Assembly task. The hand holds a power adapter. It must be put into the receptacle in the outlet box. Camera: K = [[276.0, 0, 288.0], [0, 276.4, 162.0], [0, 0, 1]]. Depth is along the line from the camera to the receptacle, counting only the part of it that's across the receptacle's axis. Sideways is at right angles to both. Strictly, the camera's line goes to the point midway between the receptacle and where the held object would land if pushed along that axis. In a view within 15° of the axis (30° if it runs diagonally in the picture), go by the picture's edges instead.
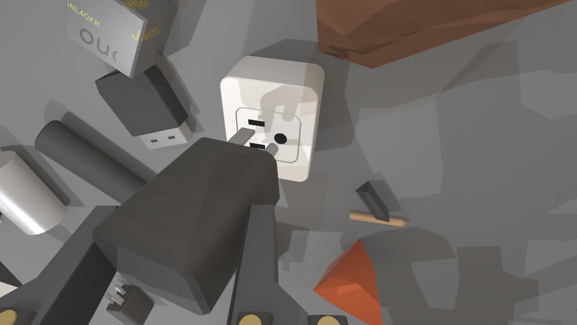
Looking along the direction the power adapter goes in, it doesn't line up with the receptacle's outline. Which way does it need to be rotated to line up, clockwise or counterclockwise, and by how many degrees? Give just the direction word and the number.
clockwise 6

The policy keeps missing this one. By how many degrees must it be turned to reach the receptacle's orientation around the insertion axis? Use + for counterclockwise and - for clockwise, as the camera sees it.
-6°

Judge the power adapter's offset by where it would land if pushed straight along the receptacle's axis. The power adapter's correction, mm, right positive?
1 mm

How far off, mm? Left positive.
1 mm

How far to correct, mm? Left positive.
-1 mm

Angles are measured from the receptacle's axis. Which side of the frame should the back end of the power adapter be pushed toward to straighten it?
Right

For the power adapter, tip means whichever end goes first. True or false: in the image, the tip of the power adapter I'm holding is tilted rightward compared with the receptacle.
True

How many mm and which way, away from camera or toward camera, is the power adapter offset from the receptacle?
1 mm toward the camera.

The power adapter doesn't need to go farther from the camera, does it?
Yes, it does.

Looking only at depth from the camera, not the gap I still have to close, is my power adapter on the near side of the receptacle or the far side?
It's on the near side.
